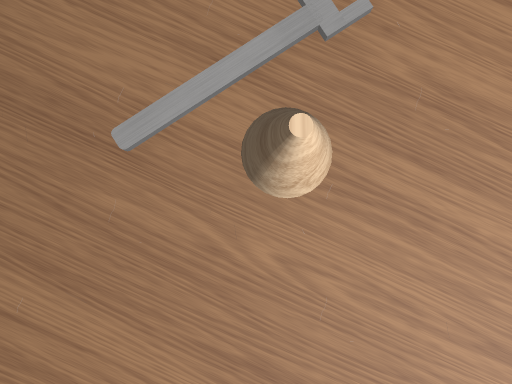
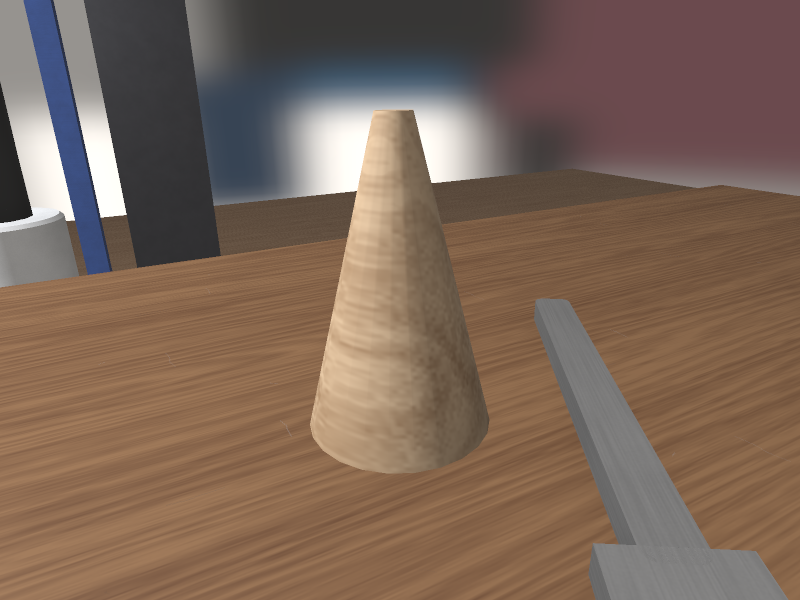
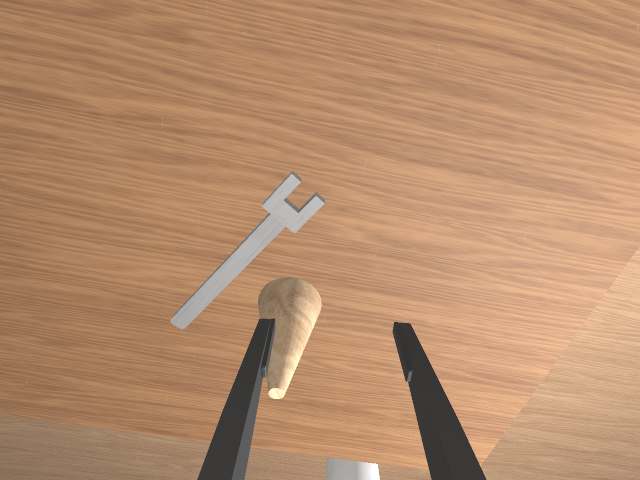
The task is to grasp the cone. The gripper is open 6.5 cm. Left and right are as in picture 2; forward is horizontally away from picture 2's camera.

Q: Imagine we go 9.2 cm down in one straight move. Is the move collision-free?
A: Yes
